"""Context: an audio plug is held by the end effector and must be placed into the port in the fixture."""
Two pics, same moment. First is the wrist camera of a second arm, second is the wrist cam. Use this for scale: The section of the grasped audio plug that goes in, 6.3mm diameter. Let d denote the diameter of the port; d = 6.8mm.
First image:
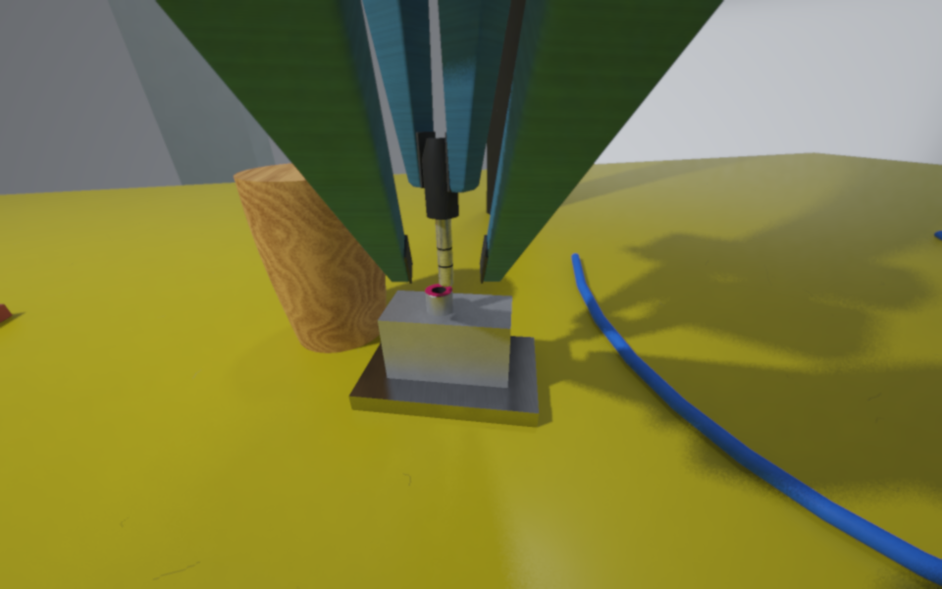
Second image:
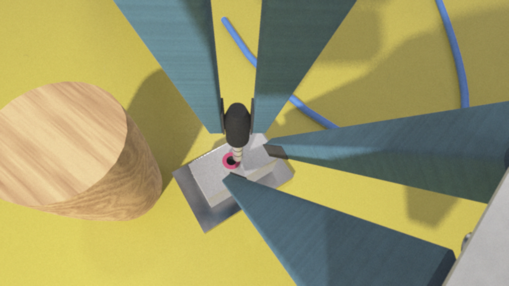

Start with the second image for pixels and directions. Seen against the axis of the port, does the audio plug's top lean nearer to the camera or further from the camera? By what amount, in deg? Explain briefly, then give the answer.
If it were straight, the audio plug would be seen about 21° from end-on
It's seen about 22° from end-on
Its top leans 22 - 21 = 1° further from the camera, so its lower end points nearer to the camera
Answer: 1 degree further
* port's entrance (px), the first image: (438, 290)
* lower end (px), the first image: (446, 284)
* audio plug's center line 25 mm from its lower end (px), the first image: (443, 228)
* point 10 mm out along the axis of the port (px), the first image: (437, 269)
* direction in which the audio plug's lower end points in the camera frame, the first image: [0.02, 0.89, 0.45]
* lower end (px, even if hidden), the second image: (237, 157)
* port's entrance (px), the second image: (231, 160)
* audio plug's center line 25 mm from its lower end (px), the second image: (237, 141)
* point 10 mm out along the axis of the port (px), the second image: (231, 155)
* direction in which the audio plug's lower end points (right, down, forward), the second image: [-0.06, 0.43, 0.90]
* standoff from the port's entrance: 3.5 mm
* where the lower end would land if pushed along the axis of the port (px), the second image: (237, 159)
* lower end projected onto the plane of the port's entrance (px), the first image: (447, 292)

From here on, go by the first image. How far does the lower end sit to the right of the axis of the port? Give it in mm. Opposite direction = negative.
+3.6
